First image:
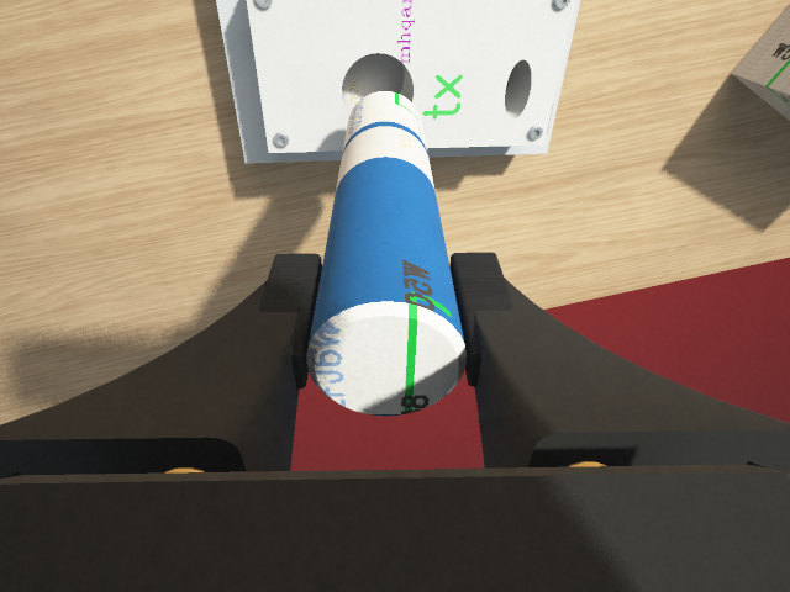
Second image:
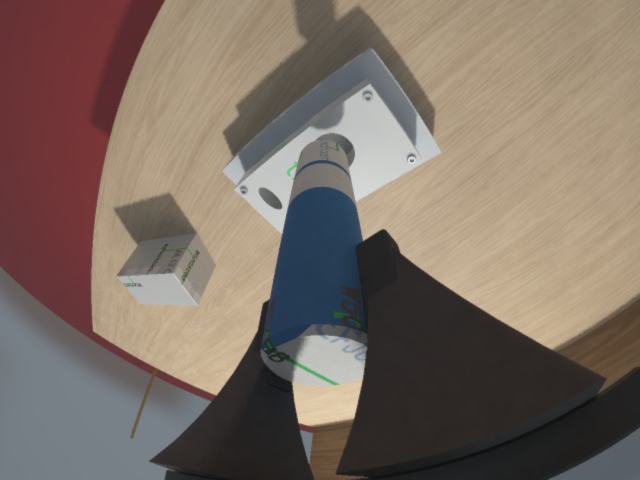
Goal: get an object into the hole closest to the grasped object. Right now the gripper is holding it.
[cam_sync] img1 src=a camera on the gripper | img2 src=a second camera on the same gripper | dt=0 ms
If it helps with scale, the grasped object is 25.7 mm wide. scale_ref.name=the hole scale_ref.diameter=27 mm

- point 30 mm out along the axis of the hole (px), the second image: (328, 176)
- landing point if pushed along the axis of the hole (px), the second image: (326, 146)
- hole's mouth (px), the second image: (332, 153)
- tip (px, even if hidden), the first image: (385, 129)
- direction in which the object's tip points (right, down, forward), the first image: [-0.02, -0.61, 0.79]
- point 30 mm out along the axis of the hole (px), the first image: (387, 118)
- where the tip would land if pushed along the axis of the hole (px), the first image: (378, 109)
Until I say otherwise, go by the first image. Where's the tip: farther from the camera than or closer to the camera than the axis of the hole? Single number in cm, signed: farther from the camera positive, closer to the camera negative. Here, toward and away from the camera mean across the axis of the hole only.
+0.57
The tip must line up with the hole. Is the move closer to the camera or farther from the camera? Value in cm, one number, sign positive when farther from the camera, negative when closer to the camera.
-0.57
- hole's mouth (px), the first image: (378, 92)
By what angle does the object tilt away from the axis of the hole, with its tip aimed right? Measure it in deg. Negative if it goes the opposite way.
+6
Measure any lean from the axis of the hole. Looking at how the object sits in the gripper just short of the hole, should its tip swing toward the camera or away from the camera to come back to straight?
Its tip should swing 2° toward the camera.
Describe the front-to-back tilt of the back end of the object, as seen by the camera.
Leaning toward the camera
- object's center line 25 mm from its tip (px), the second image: (322, 181)
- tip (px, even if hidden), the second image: (322, 161)
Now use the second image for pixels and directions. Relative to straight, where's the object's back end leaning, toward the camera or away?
It's leaning toward the camera.
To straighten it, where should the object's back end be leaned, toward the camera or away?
It should be leaned away from the camera.
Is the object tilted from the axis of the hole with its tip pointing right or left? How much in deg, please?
4° left
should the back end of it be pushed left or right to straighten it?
left
